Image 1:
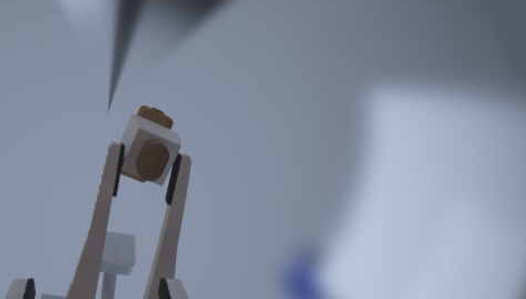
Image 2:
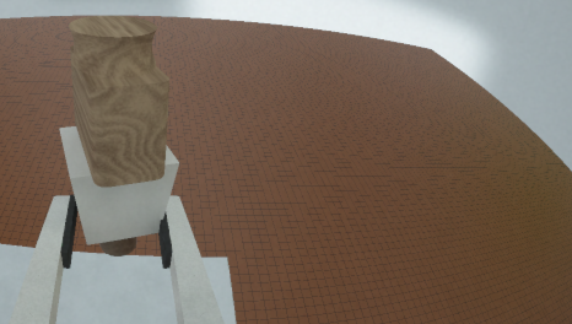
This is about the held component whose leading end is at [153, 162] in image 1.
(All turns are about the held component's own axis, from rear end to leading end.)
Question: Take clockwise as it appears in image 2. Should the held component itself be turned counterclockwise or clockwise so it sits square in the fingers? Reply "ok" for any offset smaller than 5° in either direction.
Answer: Clockwise
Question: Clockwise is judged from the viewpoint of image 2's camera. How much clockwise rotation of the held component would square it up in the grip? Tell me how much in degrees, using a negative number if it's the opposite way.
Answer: 13
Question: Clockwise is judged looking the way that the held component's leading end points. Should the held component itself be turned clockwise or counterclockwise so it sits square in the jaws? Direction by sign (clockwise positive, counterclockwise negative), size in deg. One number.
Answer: 13
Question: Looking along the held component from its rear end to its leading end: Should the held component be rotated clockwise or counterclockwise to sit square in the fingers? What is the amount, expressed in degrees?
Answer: 13° clockwise
